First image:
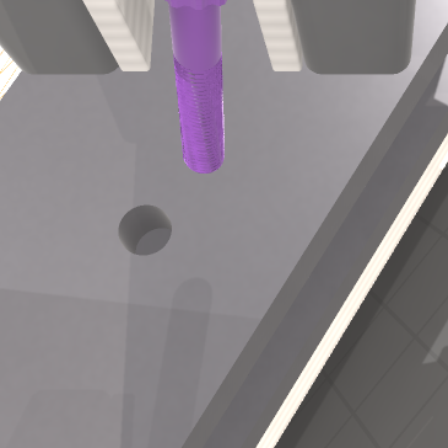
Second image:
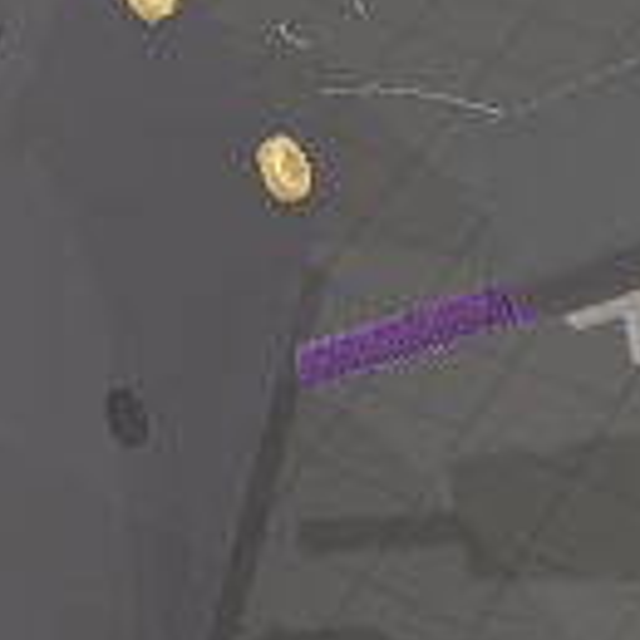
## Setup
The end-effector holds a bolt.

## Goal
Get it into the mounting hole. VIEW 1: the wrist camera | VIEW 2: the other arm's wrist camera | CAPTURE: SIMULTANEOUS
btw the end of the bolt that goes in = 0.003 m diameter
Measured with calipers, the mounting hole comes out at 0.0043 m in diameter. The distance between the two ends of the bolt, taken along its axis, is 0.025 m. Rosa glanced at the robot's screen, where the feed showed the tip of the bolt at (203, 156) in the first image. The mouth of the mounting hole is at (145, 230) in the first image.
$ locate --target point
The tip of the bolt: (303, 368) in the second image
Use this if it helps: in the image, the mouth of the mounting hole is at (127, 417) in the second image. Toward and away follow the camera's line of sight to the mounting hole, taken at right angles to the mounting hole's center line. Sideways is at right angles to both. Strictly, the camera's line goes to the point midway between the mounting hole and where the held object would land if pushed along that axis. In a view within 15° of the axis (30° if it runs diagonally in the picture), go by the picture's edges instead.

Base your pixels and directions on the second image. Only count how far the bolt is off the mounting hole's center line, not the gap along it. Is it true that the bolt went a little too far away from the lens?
Yes

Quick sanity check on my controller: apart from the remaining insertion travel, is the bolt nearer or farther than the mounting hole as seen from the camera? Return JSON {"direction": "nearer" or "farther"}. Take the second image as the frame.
{"direction": "farther"}

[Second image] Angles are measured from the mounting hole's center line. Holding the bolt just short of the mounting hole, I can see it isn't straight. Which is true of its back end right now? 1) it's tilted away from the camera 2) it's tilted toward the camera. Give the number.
1

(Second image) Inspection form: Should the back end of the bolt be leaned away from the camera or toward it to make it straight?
The back end should be leaned 10° toward the camera.
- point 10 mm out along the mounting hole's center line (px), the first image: (108, 179)
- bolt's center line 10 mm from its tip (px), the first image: (199, 82)
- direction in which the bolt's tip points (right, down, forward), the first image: [-0.17, 0.29, 0.94]
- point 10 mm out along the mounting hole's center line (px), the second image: (263, 370)
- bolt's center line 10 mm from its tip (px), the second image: (457, 318)
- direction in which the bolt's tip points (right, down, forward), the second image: [-0.87, 0.29, 0.41]
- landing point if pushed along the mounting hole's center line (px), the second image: (185, 408)
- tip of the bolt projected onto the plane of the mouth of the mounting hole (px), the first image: (227, 203)
